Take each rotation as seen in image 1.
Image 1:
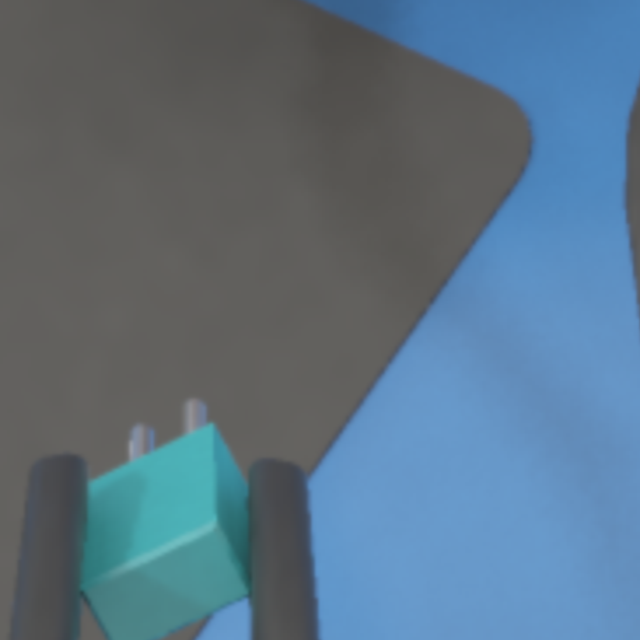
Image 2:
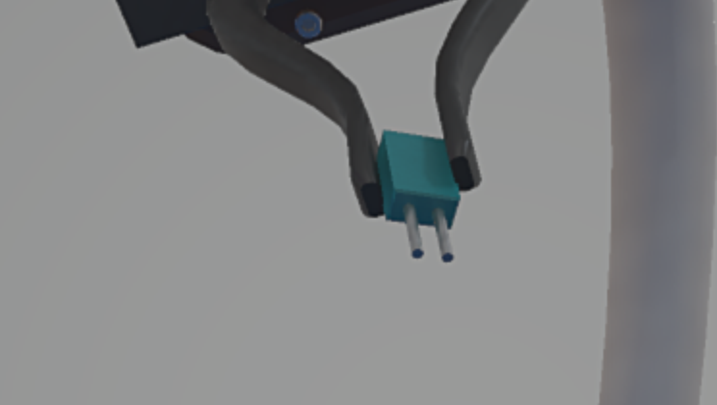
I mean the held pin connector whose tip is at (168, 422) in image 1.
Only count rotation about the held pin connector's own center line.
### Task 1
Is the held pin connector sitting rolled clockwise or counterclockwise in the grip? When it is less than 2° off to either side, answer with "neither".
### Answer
Counterclockwise
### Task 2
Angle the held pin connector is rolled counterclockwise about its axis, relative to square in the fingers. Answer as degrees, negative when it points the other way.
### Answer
29
